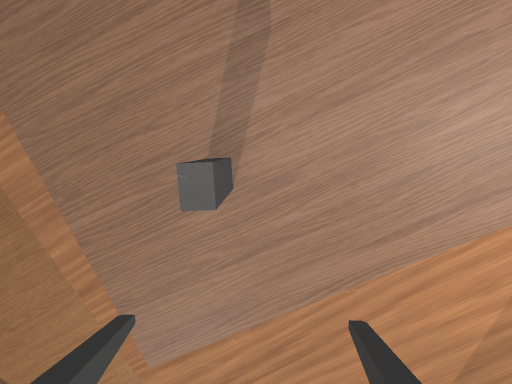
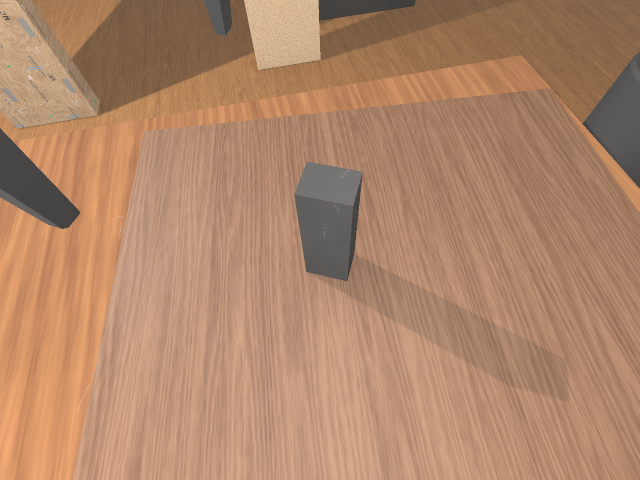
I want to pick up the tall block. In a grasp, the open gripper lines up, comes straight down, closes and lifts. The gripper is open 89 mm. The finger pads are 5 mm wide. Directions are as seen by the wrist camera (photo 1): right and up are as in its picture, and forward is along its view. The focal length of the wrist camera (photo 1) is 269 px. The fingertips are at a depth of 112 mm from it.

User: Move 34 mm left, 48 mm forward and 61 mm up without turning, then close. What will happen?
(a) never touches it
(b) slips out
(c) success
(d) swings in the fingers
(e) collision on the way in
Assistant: a

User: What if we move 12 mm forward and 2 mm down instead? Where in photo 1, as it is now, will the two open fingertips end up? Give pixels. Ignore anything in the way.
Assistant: (146, 311) and (339, 316)

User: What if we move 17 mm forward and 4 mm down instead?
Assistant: (150, 311) and (336, 315)

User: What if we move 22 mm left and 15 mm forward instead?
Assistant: (103, 303) and (290, 308)

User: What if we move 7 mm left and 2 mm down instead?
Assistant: (119, 323) and (332, 328)

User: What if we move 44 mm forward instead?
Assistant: (169, 283) and (322, 286)

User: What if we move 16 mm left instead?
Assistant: (97, 318) and (310, 324)

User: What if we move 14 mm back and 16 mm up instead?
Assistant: (118, 292) and (362, 297)

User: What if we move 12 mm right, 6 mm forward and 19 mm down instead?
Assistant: (168, 355) and (372, 362)
